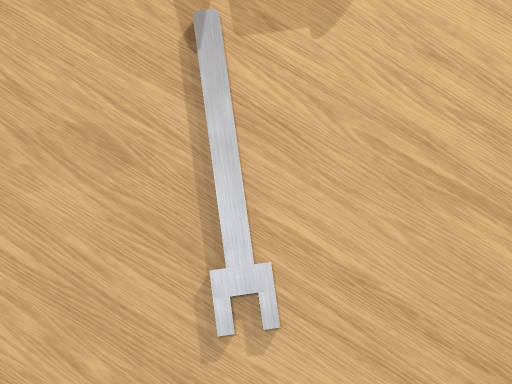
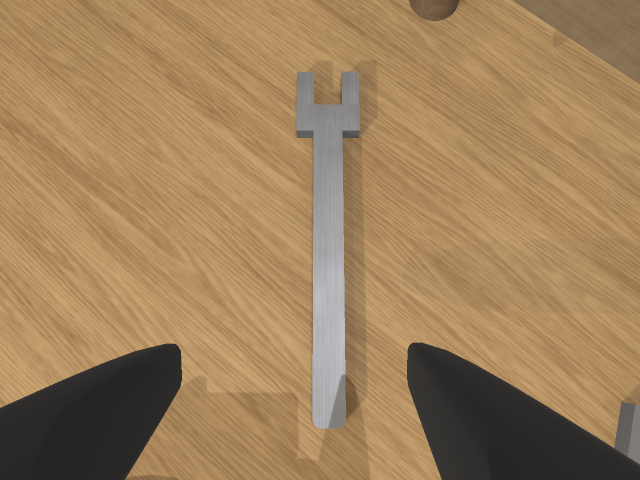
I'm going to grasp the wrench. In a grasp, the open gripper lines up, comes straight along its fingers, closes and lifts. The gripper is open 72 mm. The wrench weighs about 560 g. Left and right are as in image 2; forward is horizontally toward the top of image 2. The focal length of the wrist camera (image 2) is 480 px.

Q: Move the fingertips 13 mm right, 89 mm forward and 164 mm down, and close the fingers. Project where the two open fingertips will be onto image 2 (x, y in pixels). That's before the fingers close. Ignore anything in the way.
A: [278, 230] and [381, 230]

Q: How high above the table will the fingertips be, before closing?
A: 5 mm

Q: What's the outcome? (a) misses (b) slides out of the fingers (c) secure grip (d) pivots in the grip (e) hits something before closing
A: c
